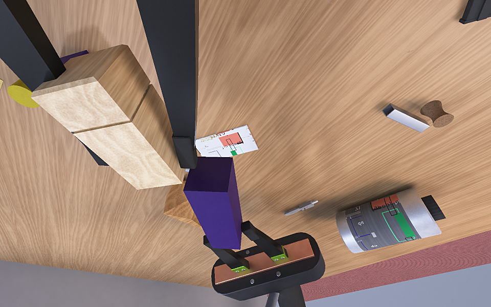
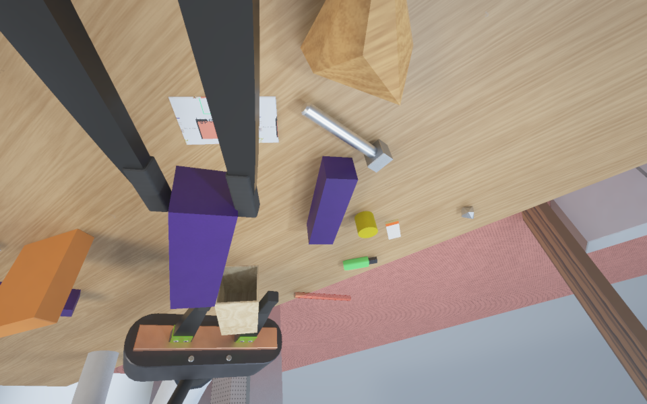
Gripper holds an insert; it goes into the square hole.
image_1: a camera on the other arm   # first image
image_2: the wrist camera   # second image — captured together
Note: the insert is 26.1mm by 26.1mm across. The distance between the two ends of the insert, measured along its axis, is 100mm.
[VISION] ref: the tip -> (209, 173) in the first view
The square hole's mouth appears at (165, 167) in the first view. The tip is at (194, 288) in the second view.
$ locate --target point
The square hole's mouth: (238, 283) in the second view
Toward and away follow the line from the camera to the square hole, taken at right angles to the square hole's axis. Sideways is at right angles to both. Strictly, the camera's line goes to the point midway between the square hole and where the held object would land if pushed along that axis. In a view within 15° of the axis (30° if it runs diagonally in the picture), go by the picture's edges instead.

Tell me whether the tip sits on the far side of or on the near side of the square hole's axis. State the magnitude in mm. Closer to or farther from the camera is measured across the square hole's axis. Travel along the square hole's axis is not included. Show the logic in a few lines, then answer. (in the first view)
The first view: tip at (209, 173), square hole at (165, 167)
The second view: tip at (194, 288), square hole at (238, 283)
Let g be the gap along the axis, d the offset away from the first view's camera, and s the offset to the right in the first view
s ≈ 19.0 mm
In the first view it looks 18.7 mm out along the axis: 0.77 g - 0.64 d + 0.05 s = 18.7
In the second view it looks 0.9 mm out along the axis: 0.43 g + 0.65 d + 0.63 s = 0.9
Solving: g = 5.7 mm, d = -20.8 mm
So: 20.8 mm to the near side

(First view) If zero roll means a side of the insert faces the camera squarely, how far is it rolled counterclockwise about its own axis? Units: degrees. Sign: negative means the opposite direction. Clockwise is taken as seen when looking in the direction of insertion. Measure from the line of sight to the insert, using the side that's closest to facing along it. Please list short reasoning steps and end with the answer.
Across its tip, its midline runs from (188, 172) to (230, 173)
Square to the camera, that would run from (188, 179) to (229, 166)
So it's rolled about 24° counterclockwise
So: +24

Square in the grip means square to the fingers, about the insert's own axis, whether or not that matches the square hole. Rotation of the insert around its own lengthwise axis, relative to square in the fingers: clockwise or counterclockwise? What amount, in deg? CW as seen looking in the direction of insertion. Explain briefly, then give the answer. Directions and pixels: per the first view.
Across its tip, its midline runs from (188, 172) to (230, 173)
Square in the fingers, that would run from (187, 176) to (230, 169)
So it's rolled about 14° counterclockwise
So: 14 degrees counterclockwise

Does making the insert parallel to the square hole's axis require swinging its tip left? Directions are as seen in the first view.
yes
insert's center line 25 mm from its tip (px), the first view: (215, 194)
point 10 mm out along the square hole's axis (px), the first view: (173, 176)
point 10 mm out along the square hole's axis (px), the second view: (237, 277)
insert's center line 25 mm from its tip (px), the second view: (196, 271)
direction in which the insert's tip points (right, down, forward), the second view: [-0.36, 0.63, 0.69]
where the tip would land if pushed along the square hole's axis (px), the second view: (195, 292)
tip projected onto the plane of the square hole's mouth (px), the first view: (205, 167)

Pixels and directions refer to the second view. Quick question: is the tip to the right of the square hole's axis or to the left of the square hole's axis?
left
